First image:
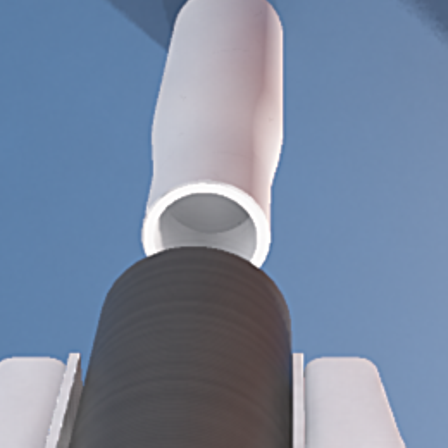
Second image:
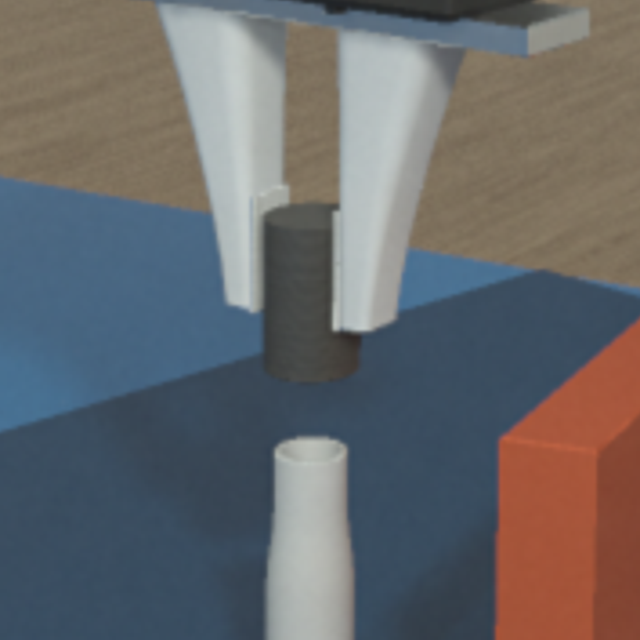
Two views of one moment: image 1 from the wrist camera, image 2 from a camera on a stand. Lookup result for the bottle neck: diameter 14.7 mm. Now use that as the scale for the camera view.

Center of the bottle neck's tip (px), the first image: (205, 238)
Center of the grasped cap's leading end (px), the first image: (195, 327)
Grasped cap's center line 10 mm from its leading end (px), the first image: (188, 390)
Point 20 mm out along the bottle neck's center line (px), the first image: (193, 342)
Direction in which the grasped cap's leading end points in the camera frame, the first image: [0.00, -0.37, 0.93]
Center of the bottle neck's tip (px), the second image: (311, 450)
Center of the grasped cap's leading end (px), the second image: (311, 367)
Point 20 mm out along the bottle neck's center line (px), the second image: (311, 355)
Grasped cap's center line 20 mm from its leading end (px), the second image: (312, 271)
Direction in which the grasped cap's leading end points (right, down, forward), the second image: [-0.04, 0.98, 0.20]
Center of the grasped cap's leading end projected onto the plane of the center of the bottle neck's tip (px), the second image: (311, 450)
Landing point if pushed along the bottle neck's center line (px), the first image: (206, 237)
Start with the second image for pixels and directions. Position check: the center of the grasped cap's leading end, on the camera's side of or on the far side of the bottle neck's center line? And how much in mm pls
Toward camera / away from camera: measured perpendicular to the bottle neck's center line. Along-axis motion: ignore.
0 mm
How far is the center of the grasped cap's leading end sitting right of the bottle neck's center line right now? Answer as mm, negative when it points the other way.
0
